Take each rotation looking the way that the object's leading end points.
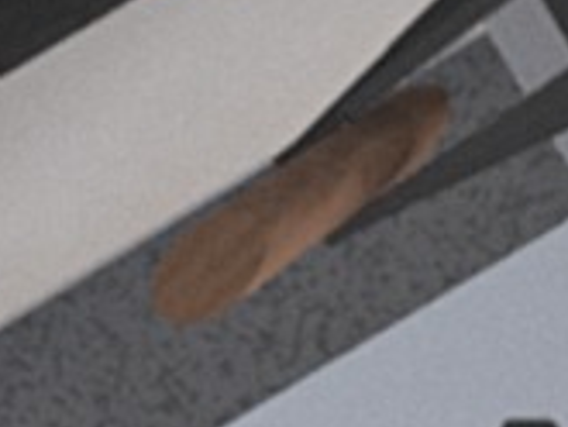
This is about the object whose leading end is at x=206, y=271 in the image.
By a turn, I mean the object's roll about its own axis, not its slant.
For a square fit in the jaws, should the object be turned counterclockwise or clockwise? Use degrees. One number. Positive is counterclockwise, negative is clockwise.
4.1
